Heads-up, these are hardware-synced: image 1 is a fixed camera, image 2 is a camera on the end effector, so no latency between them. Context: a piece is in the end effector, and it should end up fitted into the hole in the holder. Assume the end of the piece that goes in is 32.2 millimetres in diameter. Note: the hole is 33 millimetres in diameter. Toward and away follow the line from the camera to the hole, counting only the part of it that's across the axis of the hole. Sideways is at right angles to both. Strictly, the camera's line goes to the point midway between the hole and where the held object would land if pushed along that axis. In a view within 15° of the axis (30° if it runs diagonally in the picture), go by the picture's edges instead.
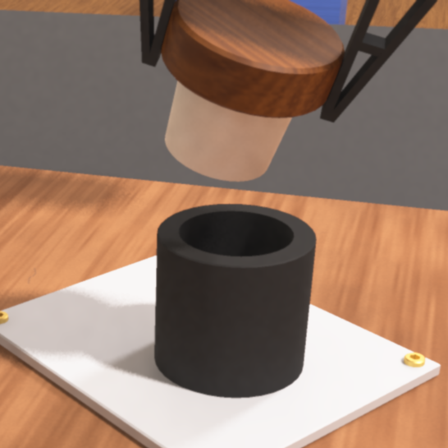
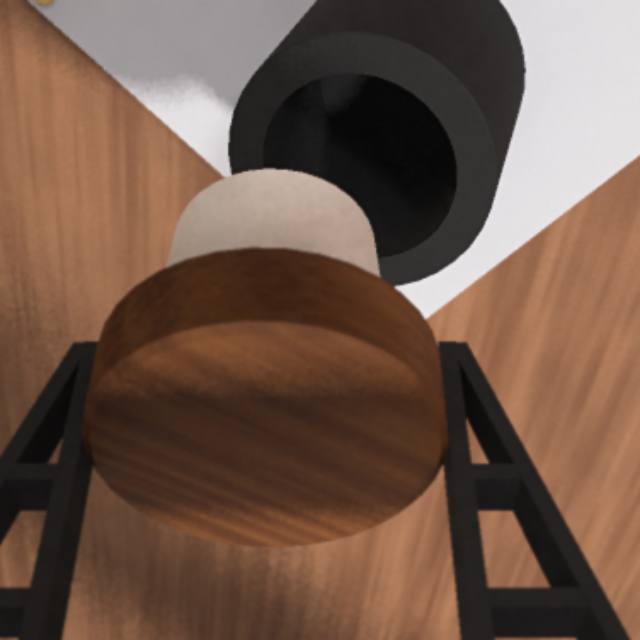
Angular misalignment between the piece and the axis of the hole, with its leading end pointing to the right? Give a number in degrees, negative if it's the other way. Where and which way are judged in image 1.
-14

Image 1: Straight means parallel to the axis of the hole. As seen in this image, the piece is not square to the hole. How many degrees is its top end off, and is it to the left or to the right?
14 degrees, to the right

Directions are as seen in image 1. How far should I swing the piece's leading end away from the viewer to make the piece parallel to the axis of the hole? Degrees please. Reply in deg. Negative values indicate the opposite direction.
-12

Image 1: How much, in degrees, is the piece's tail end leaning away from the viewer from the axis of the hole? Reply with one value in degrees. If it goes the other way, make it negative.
-12

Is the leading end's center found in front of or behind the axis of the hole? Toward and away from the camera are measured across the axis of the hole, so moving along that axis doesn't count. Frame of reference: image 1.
in front

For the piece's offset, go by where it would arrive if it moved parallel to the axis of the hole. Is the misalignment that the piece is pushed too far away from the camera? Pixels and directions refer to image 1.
No
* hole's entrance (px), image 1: (235, 232)
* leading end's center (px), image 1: (216, 150)
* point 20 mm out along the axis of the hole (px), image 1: (239, 167)
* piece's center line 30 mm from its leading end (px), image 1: (250, 52)
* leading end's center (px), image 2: (275, 251)
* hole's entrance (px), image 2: (357, 171)
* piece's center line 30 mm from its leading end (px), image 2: (268, 406)
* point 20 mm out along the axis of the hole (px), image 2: (326, 230)
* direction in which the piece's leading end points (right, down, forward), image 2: [0.00, -0.76, 0.64]
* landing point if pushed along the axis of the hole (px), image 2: (319, 175)
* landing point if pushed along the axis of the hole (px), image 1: (212, 233)

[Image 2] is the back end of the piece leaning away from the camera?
yes

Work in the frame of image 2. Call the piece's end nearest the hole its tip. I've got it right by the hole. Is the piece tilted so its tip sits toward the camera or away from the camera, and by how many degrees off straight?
Tip toward the camera, 3°

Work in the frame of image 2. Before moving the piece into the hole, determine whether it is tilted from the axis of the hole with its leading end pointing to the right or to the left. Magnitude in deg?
left, 18°

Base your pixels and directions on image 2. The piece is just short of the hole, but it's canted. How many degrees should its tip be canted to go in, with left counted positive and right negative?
-18°
